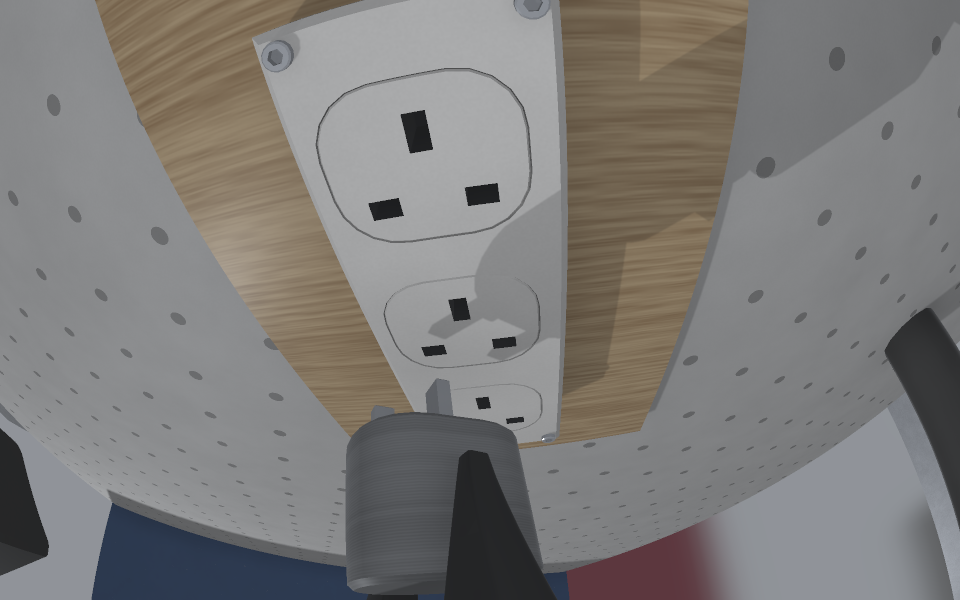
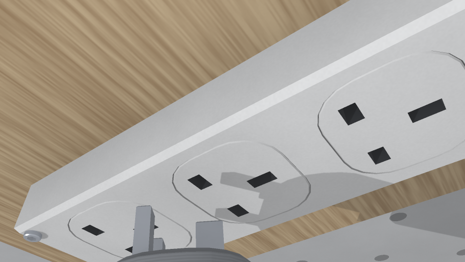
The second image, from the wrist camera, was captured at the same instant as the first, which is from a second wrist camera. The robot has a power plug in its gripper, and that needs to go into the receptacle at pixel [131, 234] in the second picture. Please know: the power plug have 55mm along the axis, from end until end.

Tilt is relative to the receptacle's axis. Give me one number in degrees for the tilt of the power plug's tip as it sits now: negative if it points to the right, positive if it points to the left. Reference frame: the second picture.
+4°

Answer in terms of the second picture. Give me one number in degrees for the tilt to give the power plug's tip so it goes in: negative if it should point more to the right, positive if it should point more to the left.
-4°

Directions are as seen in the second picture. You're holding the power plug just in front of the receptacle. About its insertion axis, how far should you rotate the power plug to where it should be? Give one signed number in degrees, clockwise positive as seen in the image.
-35°

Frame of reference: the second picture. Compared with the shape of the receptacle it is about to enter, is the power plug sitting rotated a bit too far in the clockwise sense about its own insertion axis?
Yes

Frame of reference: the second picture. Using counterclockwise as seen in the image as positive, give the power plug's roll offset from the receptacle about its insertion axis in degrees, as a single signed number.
-35

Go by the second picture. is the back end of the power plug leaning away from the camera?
yes

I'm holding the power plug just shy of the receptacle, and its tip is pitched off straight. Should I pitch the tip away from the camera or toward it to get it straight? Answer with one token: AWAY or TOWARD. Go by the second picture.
AWAY

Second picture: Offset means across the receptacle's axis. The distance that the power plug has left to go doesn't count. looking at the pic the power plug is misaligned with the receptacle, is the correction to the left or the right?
to the left

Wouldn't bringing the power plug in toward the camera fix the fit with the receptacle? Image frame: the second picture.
No
